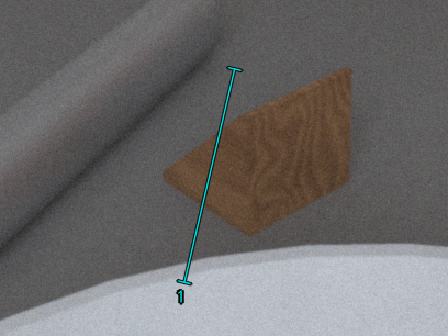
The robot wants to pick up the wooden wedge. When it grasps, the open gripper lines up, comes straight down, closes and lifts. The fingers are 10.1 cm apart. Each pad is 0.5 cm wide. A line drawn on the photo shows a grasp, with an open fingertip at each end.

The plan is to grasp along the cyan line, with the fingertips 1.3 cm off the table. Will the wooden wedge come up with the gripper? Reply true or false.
false
